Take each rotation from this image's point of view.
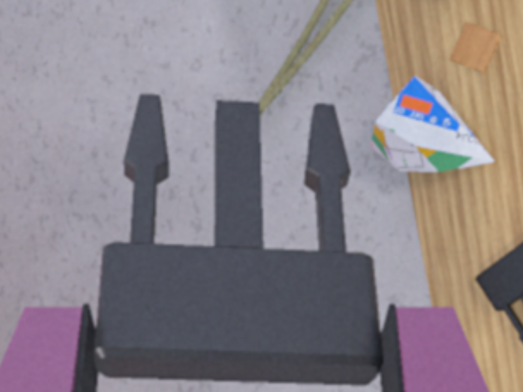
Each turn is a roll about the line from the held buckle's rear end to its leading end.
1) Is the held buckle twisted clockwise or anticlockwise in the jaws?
Clockwise
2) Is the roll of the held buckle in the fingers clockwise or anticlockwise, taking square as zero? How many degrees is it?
5 degrees clockwise
